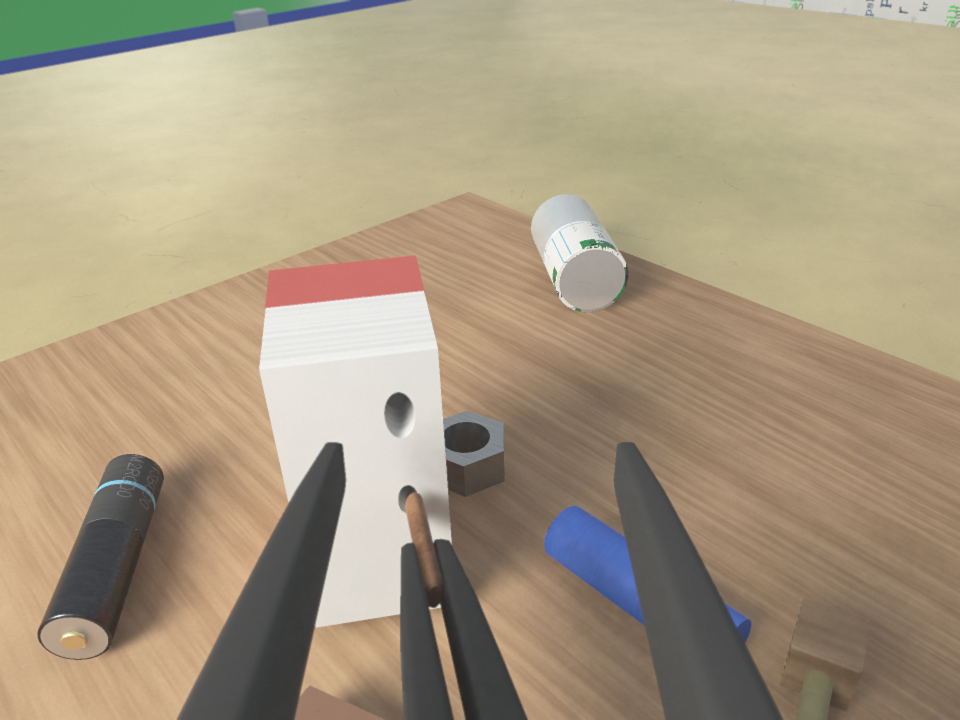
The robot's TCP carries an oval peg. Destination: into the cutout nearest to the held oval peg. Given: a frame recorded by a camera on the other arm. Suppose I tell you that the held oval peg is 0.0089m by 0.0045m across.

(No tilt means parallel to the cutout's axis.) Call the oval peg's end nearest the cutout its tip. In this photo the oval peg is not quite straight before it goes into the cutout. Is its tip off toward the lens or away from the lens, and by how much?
Toward the lens, 4.1°
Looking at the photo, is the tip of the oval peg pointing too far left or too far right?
It's pointing too far left.
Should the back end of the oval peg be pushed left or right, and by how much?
Left, 3.0°
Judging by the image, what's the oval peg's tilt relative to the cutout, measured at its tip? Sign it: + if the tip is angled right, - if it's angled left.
-3.0°
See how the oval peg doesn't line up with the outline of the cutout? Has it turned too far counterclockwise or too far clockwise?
clockwise
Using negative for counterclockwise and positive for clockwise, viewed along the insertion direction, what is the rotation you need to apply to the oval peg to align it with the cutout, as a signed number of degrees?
-5.0°
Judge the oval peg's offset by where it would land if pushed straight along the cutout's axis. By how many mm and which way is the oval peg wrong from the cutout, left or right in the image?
1 mm right
